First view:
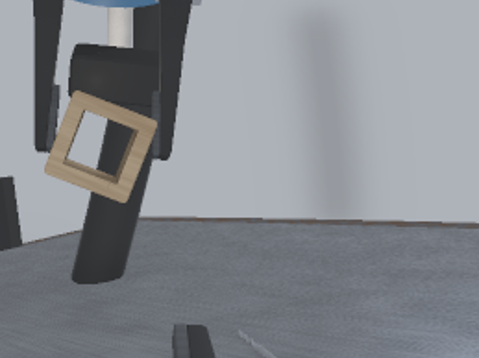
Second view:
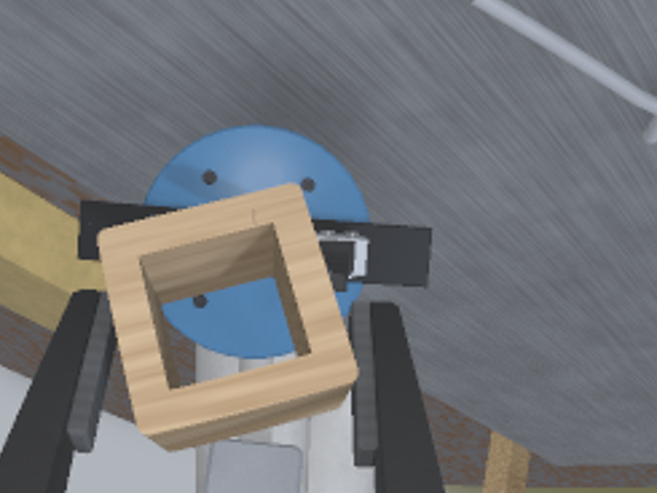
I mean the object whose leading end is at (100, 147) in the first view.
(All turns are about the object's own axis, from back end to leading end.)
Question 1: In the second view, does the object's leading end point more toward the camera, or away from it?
Away
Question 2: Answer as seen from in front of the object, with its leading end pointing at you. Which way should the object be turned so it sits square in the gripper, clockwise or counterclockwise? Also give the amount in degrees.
Counterclockwise, 18 degrees
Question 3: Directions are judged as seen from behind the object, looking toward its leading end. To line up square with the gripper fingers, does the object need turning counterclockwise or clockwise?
Clockwise
